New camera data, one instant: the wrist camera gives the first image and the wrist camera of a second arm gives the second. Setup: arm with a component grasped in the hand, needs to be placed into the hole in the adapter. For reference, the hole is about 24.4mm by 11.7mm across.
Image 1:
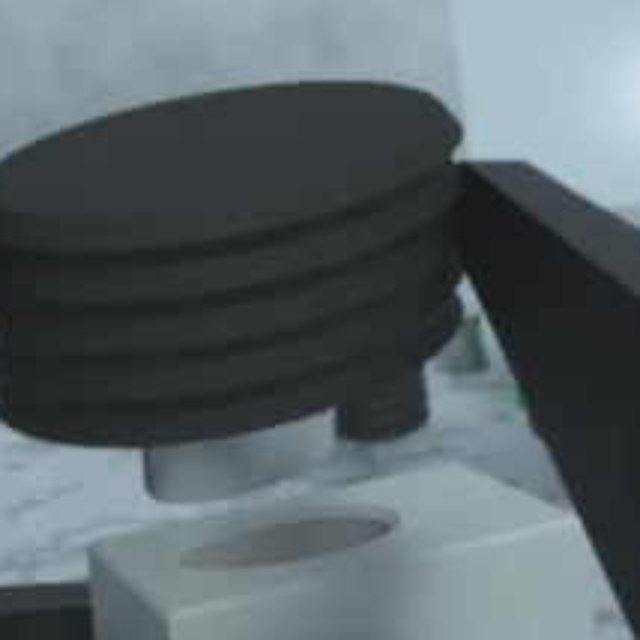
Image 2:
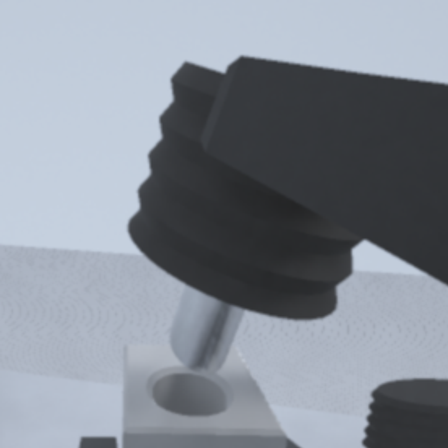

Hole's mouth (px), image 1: [285, 535]
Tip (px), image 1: [242, 468]
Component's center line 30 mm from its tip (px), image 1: [223, 199]
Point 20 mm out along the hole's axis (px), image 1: [271, 345]
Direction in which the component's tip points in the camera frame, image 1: [0.10, 0.94, 0.34]
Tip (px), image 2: [195, 347]
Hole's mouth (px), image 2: [189, 388]
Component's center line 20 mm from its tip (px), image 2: [243, 216]
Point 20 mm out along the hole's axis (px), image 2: [195, 261]
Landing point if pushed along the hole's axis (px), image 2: [192, 397]
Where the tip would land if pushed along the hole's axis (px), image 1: [248, 544]
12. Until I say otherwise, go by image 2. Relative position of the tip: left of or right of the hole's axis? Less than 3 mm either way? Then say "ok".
ok
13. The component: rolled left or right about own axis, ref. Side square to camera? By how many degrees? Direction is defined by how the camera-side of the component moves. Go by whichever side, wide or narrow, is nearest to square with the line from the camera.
Right, 10.2 degrees
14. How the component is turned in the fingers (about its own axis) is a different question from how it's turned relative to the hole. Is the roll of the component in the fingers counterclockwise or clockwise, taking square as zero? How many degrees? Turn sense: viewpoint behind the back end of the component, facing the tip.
Counterclockwise, 19.0 degrees
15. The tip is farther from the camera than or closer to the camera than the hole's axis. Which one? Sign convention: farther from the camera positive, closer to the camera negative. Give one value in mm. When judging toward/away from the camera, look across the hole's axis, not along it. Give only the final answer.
-4
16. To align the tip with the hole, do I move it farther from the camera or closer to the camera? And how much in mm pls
Farther, 4 mm
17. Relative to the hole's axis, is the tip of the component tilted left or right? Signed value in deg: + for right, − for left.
-16.1
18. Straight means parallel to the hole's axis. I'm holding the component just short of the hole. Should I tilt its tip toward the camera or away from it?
Toward the camera.
